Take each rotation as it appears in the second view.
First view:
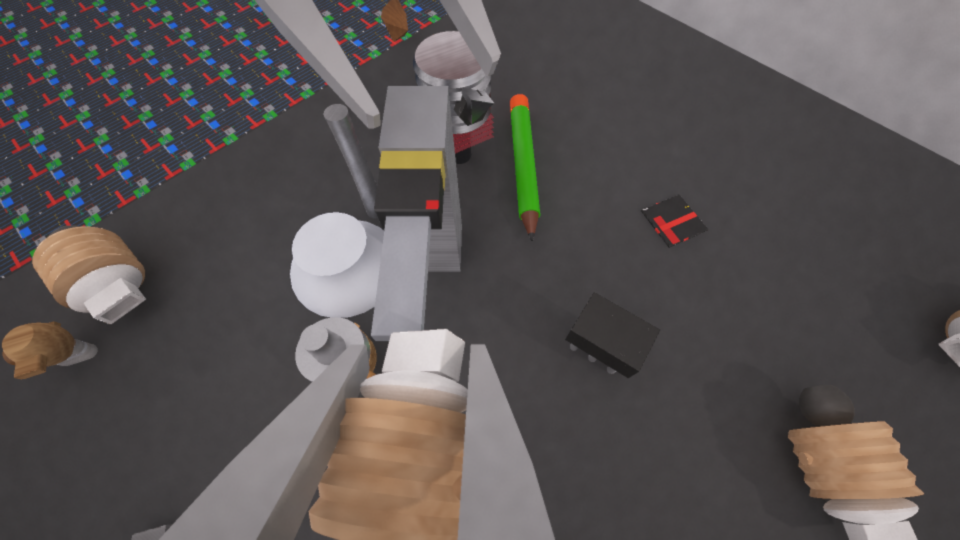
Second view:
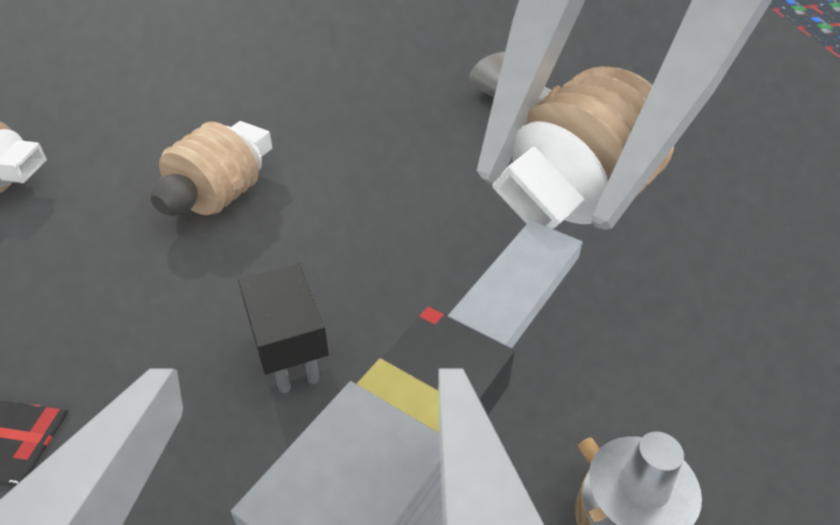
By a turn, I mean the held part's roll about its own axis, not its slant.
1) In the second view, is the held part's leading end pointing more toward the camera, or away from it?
Toward
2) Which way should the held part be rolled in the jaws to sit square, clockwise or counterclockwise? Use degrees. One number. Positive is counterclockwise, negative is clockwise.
28
